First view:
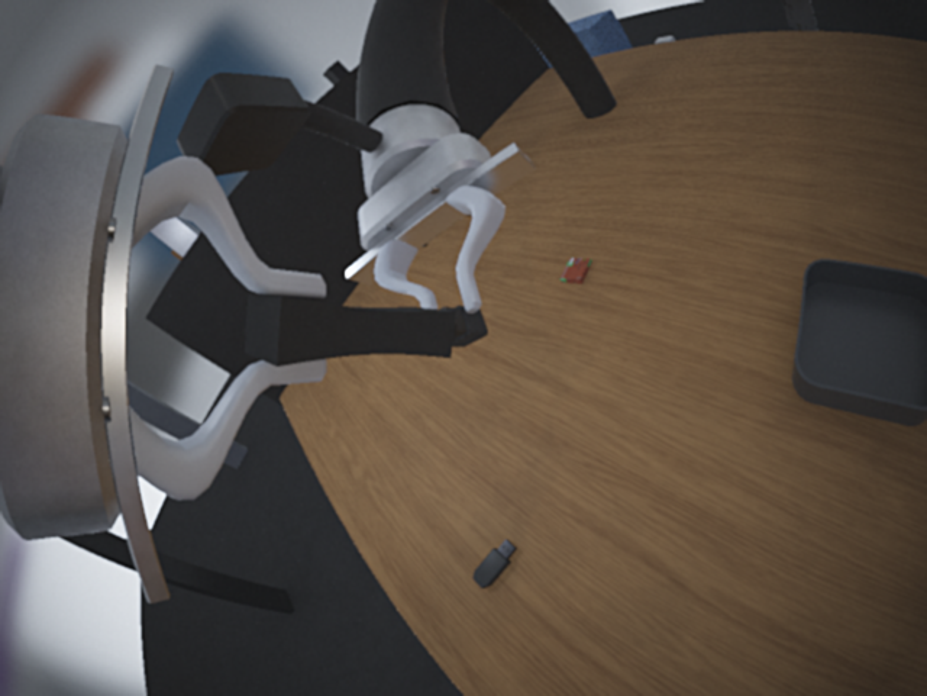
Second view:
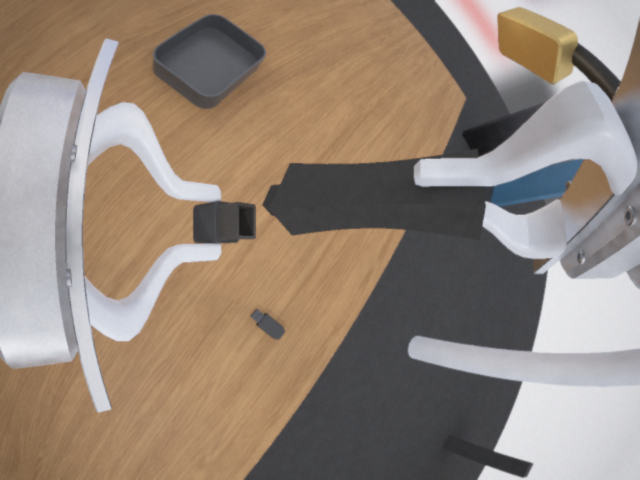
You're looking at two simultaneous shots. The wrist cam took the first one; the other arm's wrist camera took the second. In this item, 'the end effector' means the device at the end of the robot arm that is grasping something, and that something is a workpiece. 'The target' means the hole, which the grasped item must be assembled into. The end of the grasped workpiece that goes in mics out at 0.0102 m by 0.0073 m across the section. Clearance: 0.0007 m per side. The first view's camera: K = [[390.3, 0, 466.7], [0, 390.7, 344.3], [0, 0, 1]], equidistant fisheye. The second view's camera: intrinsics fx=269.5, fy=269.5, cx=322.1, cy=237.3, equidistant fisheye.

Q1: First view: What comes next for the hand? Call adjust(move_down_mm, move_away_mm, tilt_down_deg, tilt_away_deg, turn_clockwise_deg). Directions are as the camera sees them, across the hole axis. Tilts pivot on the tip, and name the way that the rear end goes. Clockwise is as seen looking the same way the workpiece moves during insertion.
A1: adjust(-2.5, 10.7, -1, -2, -31)

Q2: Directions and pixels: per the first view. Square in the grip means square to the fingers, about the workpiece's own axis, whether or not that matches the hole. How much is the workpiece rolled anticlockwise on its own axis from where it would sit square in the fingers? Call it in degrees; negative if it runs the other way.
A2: -10
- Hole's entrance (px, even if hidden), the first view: (436, 325)
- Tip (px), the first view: (446, 331)
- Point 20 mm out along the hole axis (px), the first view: (404, 322)
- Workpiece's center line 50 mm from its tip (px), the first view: (343, 328)
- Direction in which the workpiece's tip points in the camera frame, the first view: [0.59, -0.01, 0.81]
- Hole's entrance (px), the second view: (246, 221)
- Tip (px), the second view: (270, 200)
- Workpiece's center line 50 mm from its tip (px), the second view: (395, 194)
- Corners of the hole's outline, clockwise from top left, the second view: (238, 205), (253, 207), (253, 235), (238, 235)
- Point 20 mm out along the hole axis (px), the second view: (288, 217)
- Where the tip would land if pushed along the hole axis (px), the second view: (257, 202)
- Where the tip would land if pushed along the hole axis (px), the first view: (456, 332)

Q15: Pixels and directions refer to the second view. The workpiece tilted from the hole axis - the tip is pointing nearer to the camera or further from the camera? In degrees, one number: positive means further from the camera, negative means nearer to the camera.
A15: +1

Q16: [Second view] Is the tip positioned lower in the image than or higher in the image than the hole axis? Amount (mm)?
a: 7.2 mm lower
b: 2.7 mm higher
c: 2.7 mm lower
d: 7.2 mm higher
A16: d

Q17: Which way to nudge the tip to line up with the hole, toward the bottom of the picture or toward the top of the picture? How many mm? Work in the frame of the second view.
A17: Down, 7.2 mm
